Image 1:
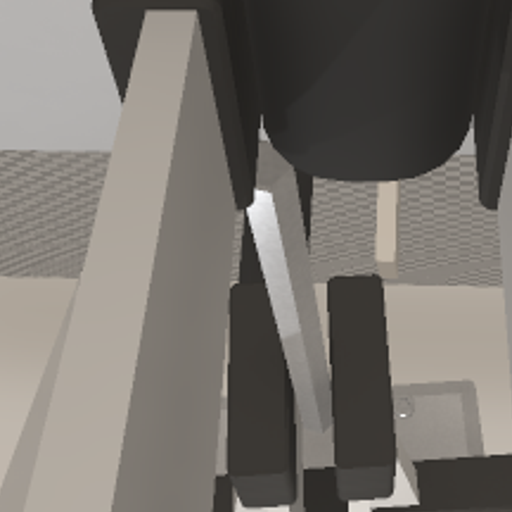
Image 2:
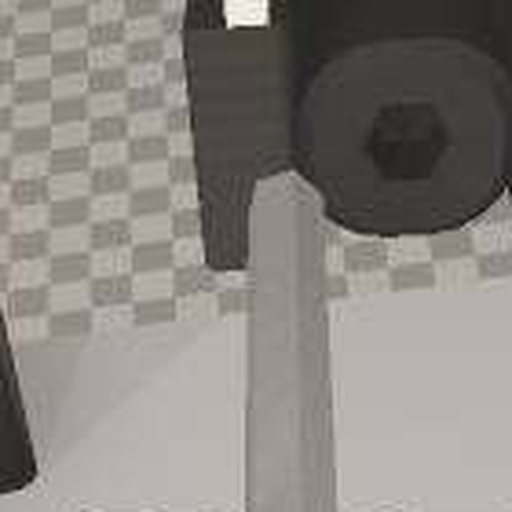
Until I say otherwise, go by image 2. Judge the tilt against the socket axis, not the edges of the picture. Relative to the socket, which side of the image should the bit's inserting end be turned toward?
Right
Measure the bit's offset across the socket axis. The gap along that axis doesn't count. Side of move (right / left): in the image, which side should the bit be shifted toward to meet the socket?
Right
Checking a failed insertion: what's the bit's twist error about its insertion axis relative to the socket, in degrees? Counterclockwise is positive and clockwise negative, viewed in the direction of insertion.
14°
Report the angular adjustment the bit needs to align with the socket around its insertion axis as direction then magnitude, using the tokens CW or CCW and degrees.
CW 14
